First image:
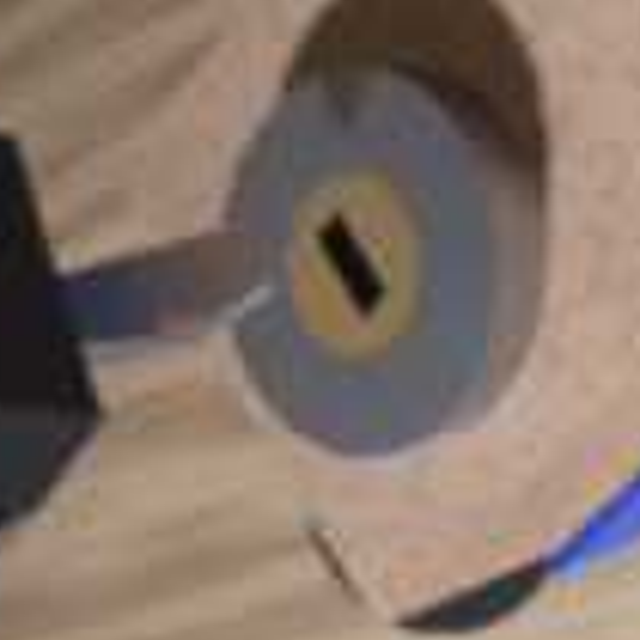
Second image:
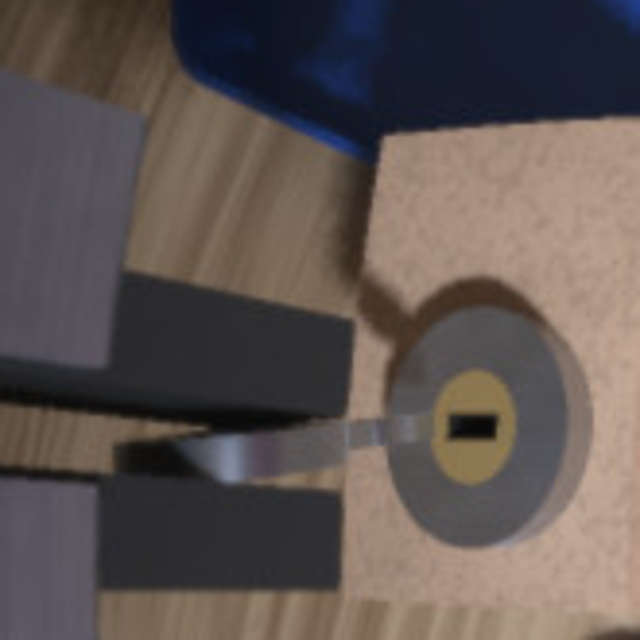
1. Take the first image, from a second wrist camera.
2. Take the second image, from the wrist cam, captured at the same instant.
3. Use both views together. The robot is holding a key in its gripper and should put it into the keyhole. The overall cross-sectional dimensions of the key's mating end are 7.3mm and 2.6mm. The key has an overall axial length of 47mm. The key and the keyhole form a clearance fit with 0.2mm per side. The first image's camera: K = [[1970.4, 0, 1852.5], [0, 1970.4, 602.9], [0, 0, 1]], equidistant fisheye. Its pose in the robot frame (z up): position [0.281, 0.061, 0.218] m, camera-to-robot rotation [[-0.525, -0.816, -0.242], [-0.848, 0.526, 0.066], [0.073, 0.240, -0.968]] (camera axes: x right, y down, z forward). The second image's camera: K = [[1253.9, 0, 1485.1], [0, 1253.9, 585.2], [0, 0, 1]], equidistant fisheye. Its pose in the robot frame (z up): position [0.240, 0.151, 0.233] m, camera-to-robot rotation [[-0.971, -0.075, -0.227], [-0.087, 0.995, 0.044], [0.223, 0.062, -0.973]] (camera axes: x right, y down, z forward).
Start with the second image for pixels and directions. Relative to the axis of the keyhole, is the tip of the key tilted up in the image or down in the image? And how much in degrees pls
up, 6.2°
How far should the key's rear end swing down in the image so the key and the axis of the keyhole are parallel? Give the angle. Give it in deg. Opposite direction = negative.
-6.2
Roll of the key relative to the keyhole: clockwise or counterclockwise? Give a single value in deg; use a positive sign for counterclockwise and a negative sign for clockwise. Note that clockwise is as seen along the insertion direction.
+1.9
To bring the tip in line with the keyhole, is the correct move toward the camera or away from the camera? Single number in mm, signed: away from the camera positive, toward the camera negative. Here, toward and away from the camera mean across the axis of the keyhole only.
-0.5
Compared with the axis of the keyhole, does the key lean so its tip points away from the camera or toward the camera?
away
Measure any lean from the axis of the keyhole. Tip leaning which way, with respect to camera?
Away from the camera.
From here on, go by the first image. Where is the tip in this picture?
(267, 274)
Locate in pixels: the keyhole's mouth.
(350, 264)
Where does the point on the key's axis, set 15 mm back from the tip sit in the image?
(118, 320)
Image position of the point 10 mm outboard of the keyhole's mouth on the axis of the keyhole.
(267, 278)
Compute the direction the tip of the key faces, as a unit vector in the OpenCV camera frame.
[0.00, -0.32, 0.95]
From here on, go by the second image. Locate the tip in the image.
(427, 425)
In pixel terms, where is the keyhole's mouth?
(472, 427)
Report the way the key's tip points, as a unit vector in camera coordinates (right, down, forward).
[-0.24, -0.17, 0.96]
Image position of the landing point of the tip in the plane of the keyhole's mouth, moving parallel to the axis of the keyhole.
(468, 429)
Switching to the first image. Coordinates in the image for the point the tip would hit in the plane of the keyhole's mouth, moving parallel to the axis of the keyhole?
(345, 261)
